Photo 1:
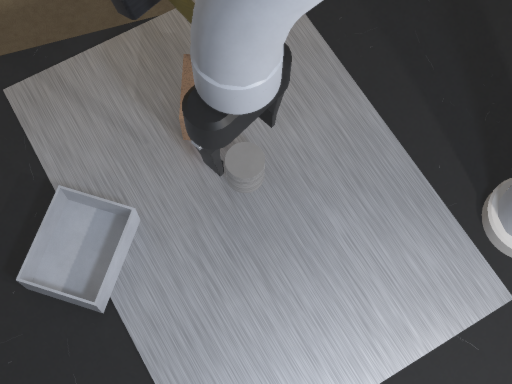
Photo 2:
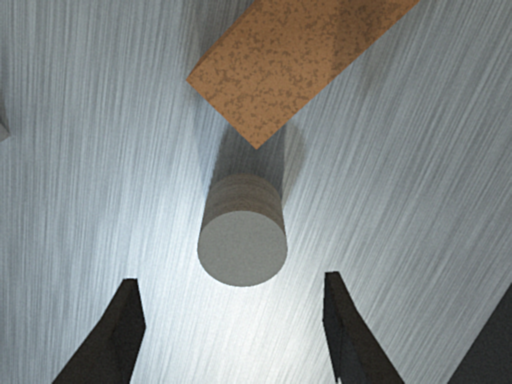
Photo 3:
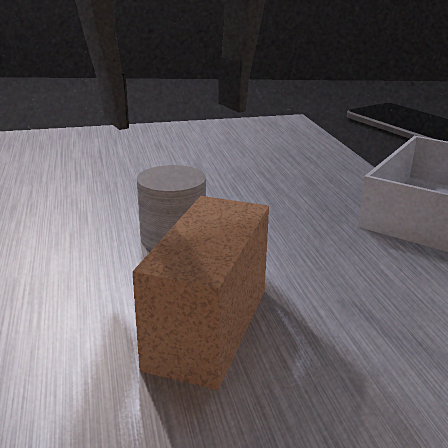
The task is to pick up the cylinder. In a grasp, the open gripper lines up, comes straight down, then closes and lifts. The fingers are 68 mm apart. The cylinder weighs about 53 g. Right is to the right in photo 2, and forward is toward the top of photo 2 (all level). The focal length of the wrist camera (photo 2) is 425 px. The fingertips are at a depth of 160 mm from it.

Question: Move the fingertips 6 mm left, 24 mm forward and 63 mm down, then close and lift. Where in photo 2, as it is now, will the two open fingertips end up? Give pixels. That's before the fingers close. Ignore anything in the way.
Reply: [153, 177] and [293, 172]

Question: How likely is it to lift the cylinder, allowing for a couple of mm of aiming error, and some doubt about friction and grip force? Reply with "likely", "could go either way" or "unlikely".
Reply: unlikely
